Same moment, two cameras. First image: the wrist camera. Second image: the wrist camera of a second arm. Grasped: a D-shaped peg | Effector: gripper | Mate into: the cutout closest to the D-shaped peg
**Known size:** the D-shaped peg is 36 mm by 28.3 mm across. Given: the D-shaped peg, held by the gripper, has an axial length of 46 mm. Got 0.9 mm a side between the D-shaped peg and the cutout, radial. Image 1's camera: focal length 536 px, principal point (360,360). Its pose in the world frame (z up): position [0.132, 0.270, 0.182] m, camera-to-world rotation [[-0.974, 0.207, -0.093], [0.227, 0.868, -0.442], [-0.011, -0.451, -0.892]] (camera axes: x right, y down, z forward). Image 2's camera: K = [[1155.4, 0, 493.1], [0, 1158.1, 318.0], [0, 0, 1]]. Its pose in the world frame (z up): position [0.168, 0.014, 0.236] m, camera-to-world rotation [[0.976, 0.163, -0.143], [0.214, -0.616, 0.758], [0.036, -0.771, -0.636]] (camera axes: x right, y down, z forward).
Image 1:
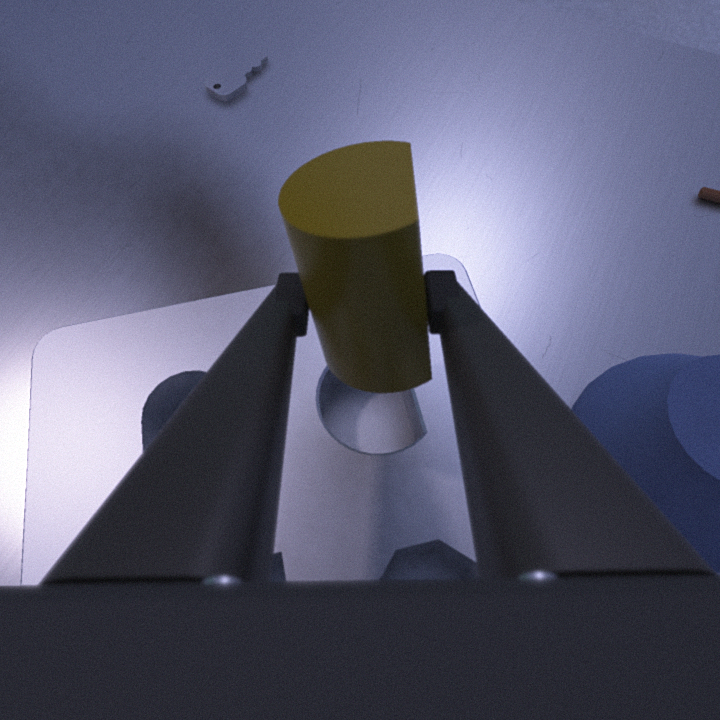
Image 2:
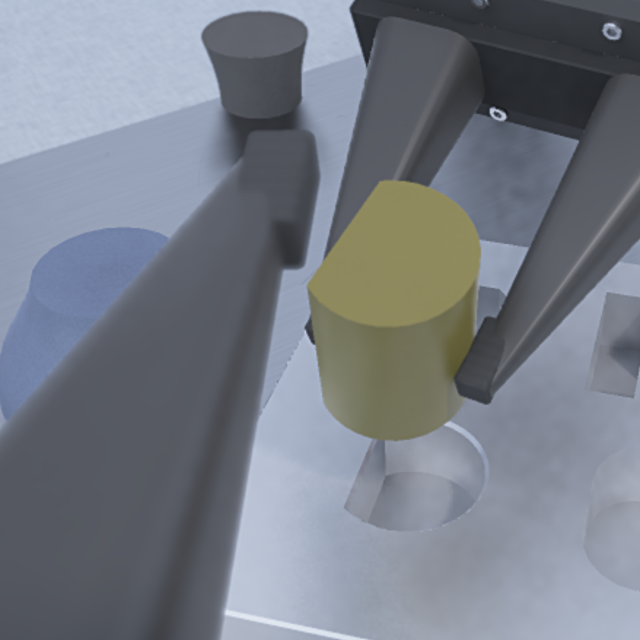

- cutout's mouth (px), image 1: (377,395)
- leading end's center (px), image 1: (389,340)
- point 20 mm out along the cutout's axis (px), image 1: (378,368)
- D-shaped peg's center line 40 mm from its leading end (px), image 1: (368,211)
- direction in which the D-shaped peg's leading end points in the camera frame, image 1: [0.15, 0.66, 0.74]
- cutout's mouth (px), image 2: (409,469)
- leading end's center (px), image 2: (394,371)
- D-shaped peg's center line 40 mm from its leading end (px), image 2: (390,269)
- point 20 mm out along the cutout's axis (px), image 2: (408,412)
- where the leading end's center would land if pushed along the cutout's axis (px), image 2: (396,471)
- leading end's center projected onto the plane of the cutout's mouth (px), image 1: (385,390)

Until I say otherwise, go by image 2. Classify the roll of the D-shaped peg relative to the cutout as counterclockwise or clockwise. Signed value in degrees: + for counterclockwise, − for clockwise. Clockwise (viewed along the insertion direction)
-12.4

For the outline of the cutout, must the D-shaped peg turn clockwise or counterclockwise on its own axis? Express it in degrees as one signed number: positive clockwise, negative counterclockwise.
-12.4

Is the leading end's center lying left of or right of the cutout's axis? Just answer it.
left

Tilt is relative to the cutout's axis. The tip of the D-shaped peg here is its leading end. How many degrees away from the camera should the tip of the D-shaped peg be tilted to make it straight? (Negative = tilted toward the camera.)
-16.9°
